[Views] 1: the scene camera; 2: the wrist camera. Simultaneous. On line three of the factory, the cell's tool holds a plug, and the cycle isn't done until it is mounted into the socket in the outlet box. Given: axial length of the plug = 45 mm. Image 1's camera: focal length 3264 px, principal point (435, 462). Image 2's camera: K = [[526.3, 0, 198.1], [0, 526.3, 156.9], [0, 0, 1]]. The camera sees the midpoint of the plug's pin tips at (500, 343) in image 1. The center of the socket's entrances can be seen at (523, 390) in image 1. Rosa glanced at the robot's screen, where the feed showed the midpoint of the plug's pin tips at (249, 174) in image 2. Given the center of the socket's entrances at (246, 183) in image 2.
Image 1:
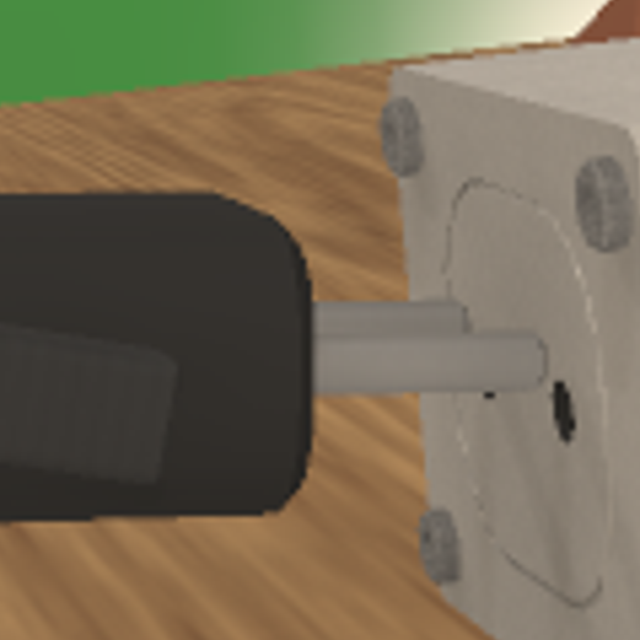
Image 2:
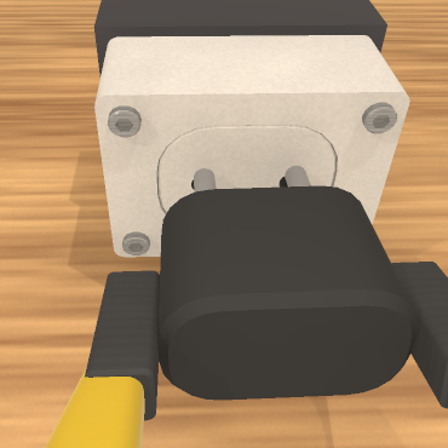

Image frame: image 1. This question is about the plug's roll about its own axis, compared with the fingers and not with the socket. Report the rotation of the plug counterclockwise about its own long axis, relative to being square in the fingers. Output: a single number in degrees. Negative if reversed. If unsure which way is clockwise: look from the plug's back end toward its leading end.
0

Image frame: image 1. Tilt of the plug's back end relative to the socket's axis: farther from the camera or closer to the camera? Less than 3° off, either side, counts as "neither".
neither

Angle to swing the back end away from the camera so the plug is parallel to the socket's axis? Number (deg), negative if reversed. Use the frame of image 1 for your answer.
+1

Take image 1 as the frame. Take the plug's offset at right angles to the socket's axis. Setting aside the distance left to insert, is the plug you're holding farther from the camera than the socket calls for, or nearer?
Nearer

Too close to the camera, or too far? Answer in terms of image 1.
Too close.

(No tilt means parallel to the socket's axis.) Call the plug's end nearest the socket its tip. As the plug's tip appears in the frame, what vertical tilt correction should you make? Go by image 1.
Tip tilted up

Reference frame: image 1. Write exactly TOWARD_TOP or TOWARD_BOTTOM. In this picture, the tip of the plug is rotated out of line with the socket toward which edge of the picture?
TOWARD_BOTTOM
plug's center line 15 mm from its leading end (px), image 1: (307, 346)
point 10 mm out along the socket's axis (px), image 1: (396, 409)
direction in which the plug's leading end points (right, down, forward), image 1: [0.96, -0.03, 0.28]
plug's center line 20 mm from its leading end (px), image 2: (263, 237)
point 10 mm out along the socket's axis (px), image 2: (251, 216)
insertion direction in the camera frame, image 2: [-0.04, -0.62, 0.78]
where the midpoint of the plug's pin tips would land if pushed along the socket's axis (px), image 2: (248, 169)
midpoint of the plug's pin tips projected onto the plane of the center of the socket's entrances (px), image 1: (519, 340)

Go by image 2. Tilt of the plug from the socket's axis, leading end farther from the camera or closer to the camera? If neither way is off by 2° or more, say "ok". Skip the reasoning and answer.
farther

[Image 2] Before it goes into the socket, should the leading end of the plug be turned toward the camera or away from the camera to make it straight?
toward
